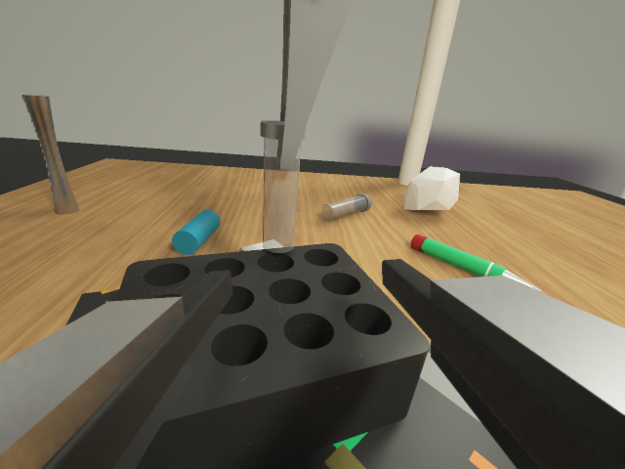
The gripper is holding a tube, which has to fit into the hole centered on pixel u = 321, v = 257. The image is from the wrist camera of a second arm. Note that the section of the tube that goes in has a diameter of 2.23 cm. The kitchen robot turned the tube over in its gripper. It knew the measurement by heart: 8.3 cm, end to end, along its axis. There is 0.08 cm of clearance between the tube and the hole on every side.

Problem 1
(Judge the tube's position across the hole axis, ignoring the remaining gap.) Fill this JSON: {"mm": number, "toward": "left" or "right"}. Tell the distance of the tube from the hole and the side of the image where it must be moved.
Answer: {"mm": 30, "toward": "right"}

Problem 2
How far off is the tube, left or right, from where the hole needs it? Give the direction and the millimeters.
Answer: 30 mm left

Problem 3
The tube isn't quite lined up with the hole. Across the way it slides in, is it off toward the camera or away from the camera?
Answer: away

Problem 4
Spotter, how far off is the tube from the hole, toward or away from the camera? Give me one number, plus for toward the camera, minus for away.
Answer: -8 mm

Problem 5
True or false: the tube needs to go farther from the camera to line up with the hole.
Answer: False
